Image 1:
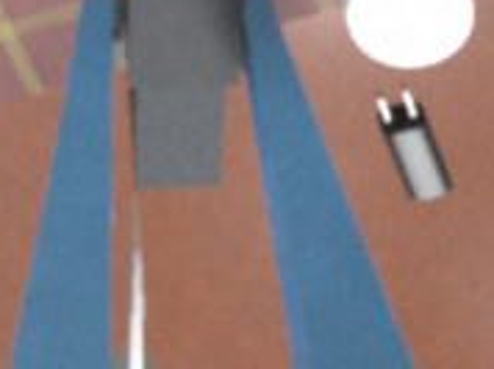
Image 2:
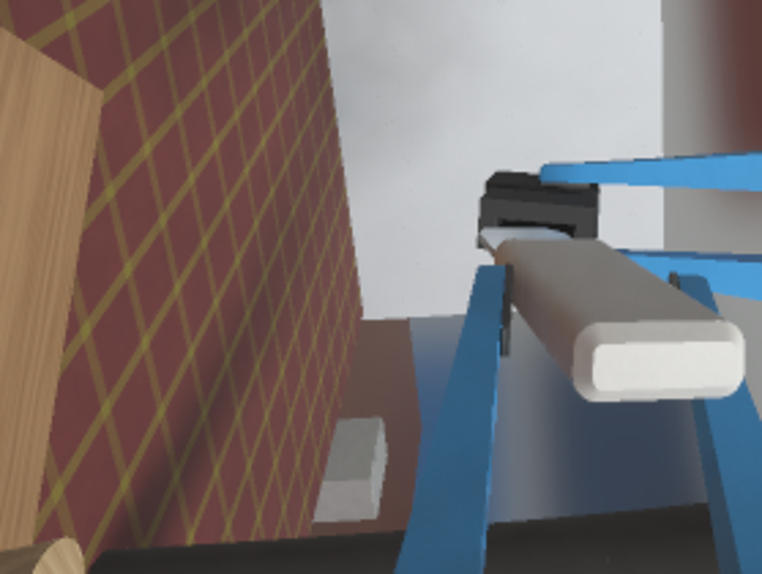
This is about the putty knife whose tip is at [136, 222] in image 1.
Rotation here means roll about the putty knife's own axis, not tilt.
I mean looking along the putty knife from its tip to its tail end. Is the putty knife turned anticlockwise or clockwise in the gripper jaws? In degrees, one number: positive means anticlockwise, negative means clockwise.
0
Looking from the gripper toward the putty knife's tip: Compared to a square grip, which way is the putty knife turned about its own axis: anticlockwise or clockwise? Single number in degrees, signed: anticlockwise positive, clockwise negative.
0
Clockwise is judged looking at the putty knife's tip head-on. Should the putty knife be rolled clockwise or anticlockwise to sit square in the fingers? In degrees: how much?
0 degrees
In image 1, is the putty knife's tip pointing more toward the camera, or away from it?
toward
